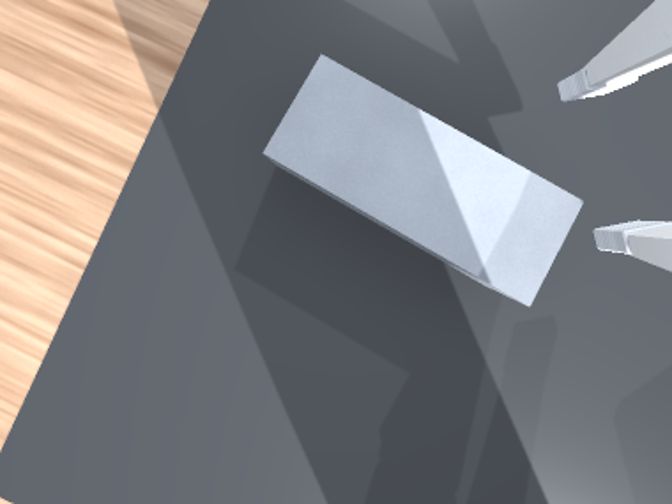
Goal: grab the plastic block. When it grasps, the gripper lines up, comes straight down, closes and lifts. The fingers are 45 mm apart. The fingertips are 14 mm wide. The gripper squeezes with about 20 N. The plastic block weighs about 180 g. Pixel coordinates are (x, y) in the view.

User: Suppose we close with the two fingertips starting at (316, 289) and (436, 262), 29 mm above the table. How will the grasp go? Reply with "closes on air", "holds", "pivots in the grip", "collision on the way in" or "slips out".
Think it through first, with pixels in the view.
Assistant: Way in: a finger hits the plastic block at (445, 244).
Answer: collision on the way in
